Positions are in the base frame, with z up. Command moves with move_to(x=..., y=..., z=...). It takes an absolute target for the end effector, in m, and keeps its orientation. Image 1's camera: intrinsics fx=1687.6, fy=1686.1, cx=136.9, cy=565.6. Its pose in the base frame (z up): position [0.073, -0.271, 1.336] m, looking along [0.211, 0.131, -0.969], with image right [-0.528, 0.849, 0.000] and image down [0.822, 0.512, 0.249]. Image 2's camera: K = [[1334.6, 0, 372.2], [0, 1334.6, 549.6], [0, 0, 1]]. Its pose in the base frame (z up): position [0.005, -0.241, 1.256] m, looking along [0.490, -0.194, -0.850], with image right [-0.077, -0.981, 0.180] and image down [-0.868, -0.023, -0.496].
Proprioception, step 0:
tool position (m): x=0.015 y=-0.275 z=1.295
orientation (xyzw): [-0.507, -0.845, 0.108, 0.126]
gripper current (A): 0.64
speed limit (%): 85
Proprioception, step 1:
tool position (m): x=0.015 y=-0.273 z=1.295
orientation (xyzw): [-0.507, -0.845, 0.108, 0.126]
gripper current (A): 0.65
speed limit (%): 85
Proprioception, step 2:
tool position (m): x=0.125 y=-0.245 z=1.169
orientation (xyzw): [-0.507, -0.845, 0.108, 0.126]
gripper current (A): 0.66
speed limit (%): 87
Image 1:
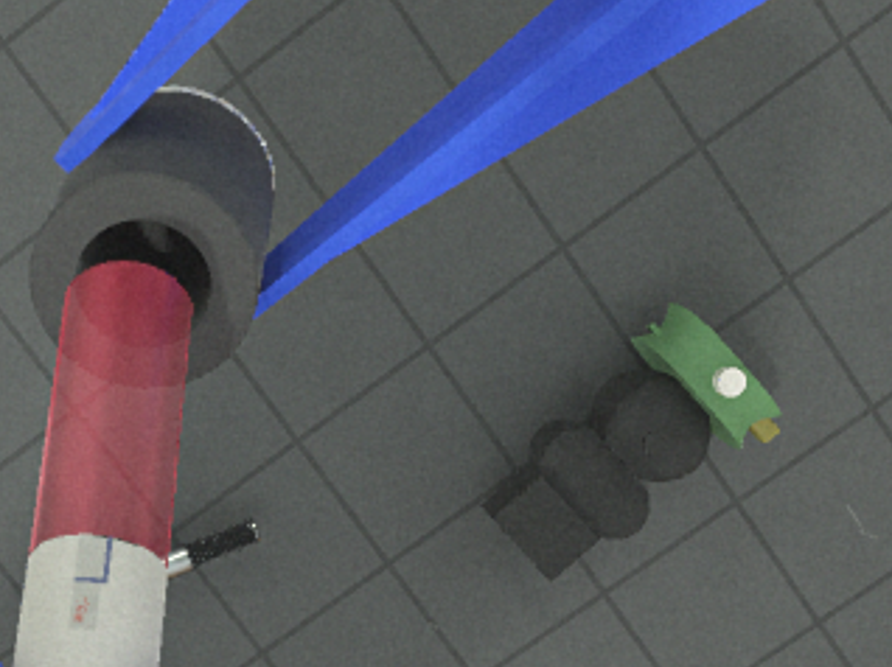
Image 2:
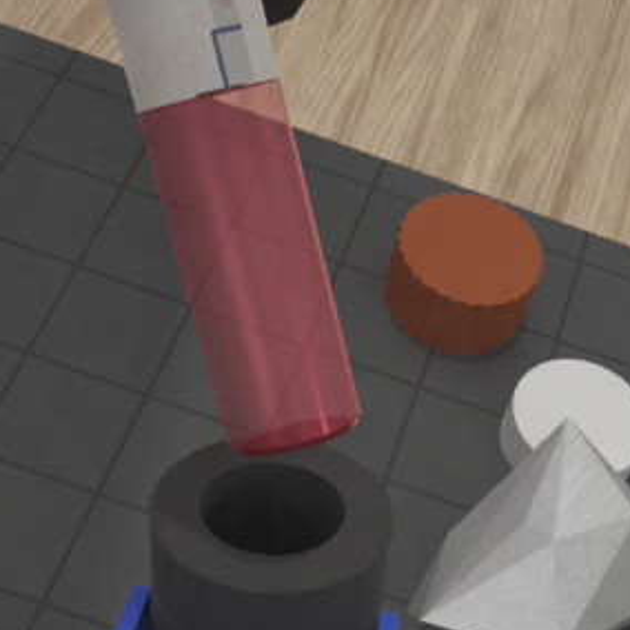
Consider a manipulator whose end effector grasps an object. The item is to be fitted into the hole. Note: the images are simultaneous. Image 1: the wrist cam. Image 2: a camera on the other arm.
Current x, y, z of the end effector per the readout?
x=0.125 y=-0.245 z=1.169
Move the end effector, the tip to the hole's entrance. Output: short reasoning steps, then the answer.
Now at x=0.125 y=-0.245 z=1.169
Move by x=-0.001 y=0.001 z=-0.013
x: 0.125 - 0.001 = 0.124
y: -0.245 + 0.001 = -0.244
z: 1.169 - 0.013 = 1.156
Final answer: move_to(x=0.124, y=-0.244, z=1.156)
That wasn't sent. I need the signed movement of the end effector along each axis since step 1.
x=0.110 y=0.028 z=-0.126
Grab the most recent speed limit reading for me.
87%
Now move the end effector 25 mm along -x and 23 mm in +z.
move_to(x=0.100, y=-0.245, z=1.192)
